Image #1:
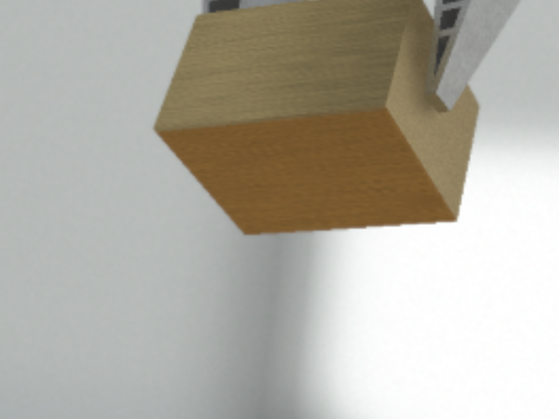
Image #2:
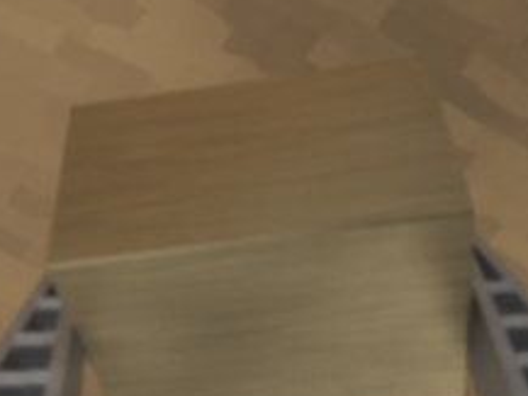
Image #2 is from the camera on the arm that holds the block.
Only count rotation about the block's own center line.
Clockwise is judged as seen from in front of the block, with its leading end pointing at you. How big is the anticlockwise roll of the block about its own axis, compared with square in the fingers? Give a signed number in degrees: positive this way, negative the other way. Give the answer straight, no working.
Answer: -8
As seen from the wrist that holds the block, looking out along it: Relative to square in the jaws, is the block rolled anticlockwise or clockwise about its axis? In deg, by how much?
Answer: 8° anticlockwise
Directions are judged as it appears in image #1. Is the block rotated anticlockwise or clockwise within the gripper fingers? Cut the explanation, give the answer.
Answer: Clockwise
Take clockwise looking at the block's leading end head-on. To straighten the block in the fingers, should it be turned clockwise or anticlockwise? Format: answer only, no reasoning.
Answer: Anticlockwise
